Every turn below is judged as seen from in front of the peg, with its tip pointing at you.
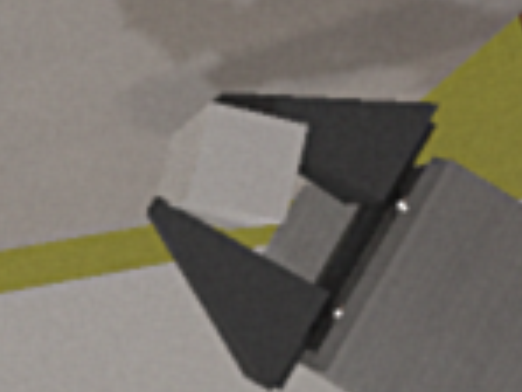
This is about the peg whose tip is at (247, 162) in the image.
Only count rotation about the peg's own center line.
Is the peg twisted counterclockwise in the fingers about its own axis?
Yes
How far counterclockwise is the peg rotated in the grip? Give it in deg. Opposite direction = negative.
+17
